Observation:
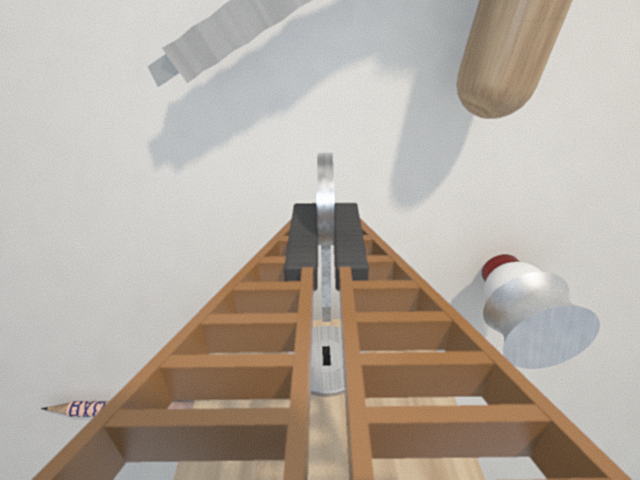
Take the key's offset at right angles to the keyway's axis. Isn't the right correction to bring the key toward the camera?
No
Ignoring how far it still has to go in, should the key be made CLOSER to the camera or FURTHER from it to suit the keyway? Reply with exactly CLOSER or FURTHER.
FURTHER
